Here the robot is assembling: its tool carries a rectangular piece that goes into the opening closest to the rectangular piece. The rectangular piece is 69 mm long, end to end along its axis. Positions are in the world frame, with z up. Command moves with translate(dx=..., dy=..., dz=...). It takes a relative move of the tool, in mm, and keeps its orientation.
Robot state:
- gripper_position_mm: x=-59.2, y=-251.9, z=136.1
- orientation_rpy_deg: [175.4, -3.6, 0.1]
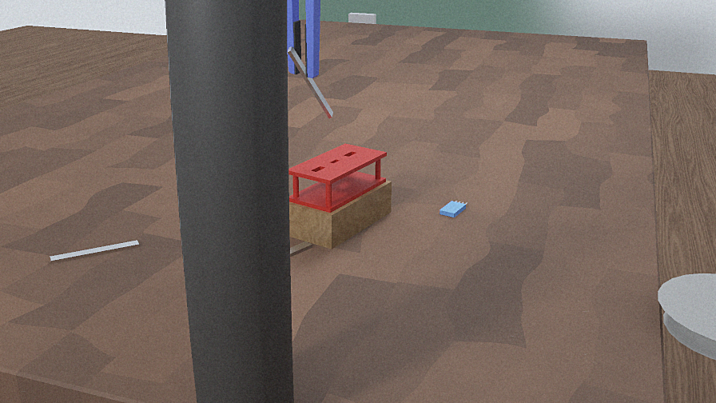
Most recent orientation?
[175.4, -3.6, 0.1]
